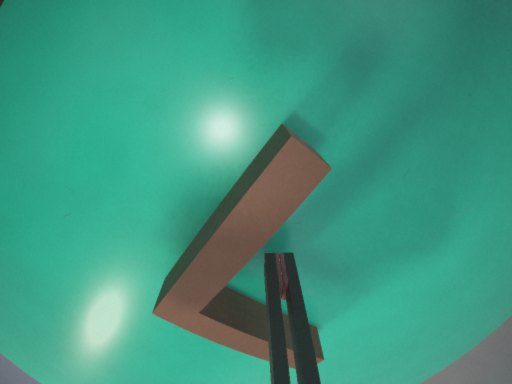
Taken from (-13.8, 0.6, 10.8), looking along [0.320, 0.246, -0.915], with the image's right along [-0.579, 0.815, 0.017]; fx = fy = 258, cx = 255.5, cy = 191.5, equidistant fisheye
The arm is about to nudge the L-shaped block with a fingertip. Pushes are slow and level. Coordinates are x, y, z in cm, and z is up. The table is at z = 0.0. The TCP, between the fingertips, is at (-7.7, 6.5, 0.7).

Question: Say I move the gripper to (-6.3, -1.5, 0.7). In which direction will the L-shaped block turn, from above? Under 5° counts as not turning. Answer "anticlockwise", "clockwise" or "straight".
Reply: anticlockwise
